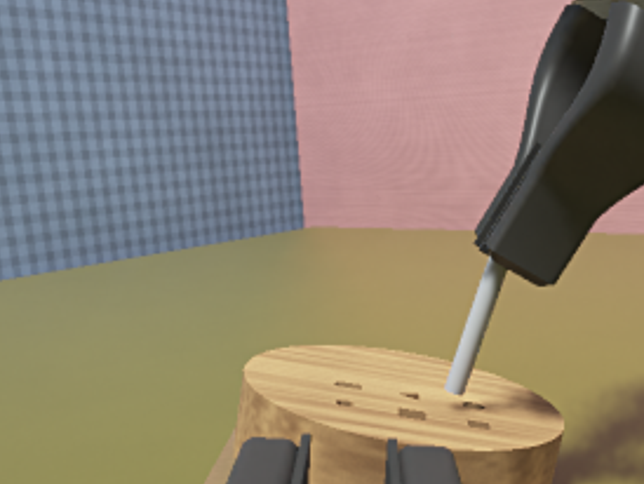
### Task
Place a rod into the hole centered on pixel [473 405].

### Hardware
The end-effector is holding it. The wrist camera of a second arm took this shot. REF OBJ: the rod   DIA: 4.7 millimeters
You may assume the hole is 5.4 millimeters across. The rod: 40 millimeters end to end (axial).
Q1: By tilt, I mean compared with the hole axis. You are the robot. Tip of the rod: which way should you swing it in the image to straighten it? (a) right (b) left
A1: a
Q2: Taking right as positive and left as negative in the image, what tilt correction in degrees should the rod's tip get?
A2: 8°
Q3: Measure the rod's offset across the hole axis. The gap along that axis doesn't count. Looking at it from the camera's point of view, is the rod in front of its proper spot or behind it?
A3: front
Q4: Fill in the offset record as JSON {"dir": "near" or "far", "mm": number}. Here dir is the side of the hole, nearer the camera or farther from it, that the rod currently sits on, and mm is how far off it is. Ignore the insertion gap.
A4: {"dir": "near", "mm": 6}
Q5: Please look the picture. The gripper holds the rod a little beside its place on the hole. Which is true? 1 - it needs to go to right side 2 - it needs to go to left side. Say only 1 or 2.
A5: 1
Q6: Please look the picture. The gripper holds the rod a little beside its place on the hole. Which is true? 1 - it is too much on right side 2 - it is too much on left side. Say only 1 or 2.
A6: 2
